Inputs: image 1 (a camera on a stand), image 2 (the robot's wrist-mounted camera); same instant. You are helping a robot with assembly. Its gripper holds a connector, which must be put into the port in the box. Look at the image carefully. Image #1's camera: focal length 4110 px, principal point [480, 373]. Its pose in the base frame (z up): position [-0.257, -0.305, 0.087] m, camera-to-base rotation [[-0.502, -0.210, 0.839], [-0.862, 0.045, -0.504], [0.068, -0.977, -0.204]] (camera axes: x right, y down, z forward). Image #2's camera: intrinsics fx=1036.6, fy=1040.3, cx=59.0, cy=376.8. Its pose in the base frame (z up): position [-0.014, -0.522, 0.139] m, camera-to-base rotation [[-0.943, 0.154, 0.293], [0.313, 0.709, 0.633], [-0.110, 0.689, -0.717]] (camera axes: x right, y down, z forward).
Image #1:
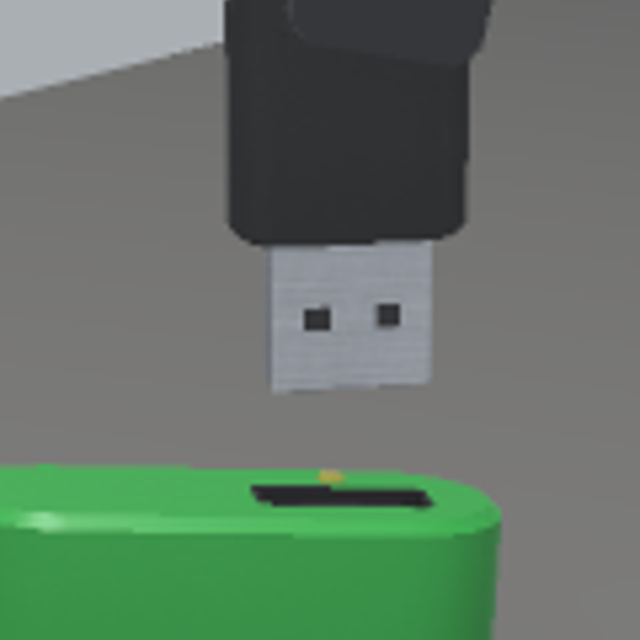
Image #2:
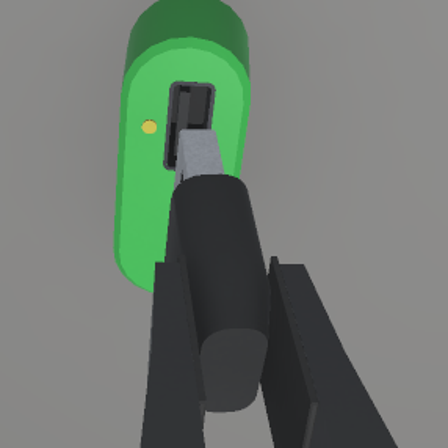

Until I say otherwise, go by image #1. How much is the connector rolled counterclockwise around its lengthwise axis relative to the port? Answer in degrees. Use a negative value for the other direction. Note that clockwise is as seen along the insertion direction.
0.0

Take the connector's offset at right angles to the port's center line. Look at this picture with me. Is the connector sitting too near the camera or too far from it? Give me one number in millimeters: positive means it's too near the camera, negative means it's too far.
+0.8 mm

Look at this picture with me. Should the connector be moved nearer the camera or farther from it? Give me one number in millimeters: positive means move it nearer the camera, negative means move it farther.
-0.8 mm

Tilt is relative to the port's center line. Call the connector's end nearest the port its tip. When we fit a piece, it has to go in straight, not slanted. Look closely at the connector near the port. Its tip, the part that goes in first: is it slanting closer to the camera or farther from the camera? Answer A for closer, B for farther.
B

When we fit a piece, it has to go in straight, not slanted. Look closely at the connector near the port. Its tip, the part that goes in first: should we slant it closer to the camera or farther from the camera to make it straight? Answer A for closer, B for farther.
A

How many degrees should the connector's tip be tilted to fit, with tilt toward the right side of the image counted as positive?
-3.4°

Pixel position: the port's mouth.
[342, 497]

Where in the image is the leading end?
[347, 379]

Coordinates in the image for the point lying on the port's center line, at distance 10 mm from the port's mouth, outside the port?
[350, 367]

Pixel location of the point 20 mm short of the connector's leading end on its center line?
[347, 122]

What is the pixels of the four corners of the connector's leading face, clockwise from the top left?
[263, 373], [421, 364], [432, 385], [272, 394]

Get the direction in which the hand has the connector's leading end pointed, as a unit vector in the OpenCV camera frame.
[-0.01, 0.94, 0.35]

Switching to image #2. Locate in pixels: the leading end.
[192, 167]

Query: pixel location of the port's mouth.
[188, 128]

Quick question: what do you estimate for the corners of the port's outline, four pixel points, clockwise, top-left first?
[174, 84], [212, 86], [202, 169], [166, 166]

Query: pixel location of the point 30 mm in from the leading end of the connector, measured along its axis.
[223, 338]

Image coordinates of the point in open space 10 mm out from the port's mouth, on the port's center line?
[187, 168]

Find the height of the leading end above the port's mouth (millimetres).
9.2 mm

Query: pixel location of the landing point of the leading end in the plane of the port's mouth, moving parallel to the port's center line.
[194, 130]

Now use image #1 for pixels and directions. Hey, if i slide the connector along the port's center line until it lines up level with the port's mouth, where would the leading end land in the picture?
[339, 499]

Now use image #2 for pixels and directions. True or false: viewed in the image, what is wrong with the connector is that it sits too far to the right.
True

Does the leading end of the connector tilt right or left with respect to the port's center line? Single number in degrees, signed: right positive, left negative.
-7.6

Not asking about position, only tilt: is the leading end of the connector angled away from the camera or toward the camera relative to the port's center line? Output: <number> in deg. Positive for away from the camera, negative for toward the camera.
-5.5

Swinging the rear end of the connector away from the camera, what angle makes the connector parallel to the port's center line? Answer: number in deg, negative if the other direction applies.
-5.5
